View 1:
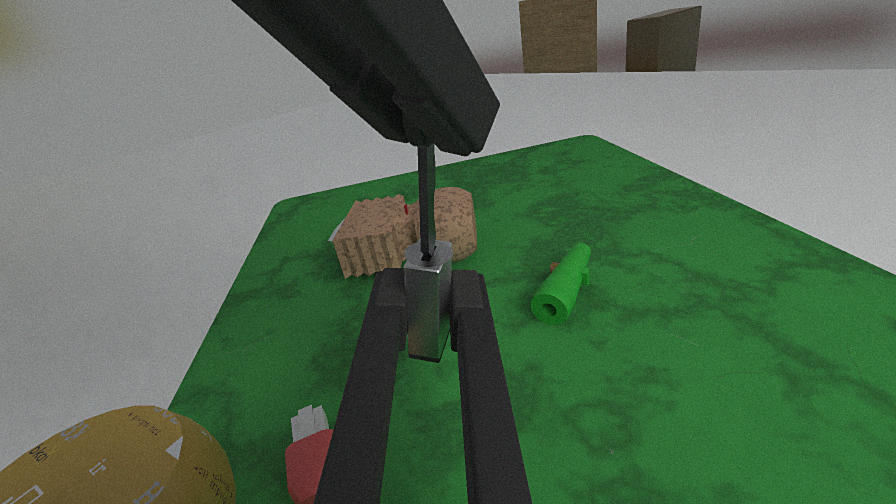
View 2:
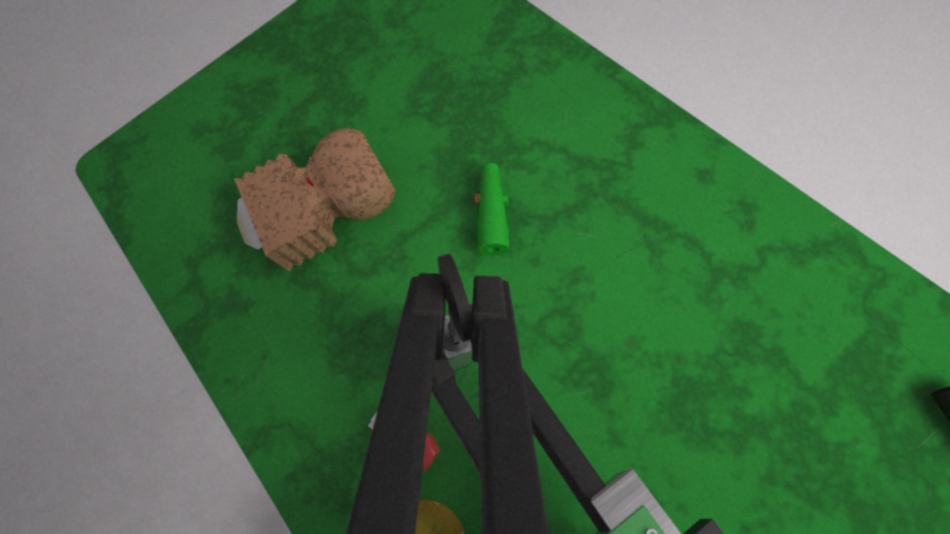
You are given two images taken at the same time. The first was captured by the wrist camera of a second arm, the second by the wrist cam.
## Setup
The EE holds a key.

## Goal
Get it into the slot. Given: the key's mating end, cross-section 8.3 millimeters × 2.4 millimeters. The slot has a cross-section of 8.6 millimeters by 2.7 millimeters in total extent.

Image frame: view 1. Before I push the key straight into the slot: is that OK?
Yes. It's lined up and straight, so guide it straight in.

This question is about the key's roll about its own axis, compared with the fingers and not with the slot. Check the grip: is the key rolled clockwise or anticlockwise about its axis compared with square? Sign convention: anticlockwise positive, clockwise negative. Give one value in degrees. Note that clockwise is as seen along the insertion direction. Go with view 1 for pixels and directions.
20

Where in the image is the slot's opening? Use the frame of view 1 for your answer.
(428,253)

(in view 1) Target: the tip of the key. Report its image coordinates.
(428,253)

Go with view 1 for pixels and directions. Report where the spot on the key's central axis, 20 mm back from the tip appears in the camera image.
(427,190)

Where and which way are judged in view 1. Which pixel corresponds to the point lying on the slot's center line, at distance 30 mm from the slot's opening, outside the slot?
(427,154)

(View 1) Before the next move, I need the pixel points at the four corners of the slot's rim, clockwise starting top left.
(428,245), (436,246), (429,261), (420,260)

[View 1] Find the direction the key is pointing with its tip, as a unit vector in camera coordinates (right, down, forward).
[-0.01, 0.84, 0.54]

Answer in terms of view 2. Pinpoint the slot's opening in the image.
(453,334)

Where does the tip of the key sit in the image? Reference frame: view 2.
(454,334)

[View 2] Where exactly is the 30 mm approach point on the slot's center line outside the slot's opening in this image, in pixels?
(454,312)

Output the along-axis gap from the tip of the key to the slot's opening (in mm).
0

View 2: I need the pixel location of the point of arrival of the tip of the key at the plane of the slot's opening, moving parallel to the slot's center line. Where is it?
(454,334)

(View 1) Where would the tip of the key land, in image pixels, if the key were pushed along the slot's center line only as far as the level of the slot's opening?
(428,253)
